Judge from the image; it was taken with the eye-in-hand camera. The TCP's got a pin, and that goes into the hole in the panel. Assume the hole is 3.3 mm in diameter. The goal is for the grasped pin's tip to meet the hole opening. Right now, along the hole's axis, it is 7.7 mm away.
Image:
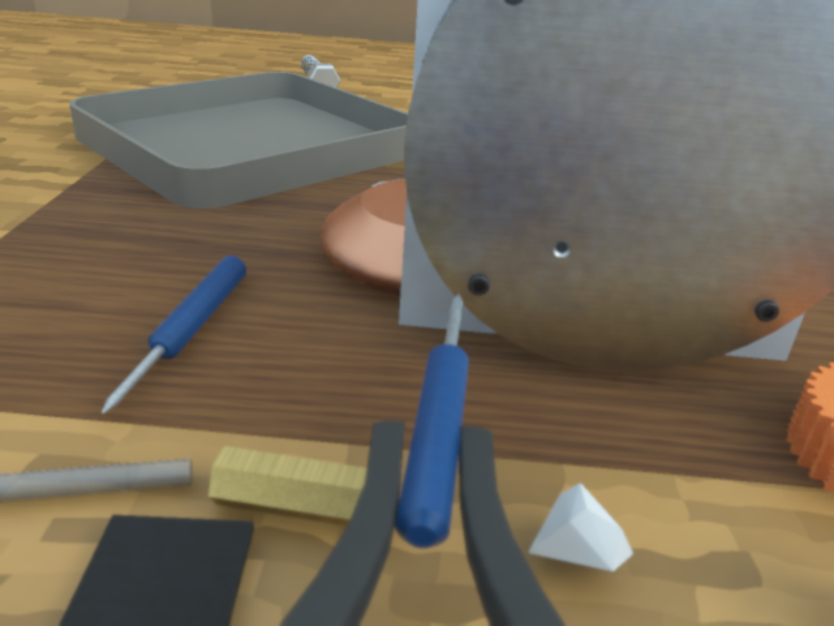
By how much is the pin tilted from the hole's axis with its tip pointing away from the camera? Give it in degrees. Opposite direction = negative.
0

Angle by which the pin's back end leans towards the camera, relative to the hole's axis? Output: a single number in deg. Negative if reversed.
0

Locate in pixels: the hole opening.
(562, 249)

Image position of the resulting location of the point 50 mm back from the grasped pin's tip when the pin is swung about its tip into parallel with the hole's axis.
(451, 411)

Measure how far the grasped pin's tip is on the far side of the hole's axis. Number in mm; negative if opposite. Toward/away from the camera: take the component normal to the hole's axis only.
7.2

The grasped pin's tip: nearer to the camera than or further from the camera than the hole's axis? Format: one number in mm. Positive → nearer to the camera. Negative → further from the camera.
-7.2

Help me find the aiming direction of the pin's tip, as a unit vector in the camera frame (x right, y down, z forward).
[0.12, -0.50, 0.86]

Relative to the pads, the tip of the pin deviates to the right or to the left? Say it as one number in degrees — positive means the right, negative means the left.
5

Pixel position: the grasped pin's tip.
(458, 294)

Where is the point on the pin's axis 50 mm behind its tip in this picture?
(440, 410)
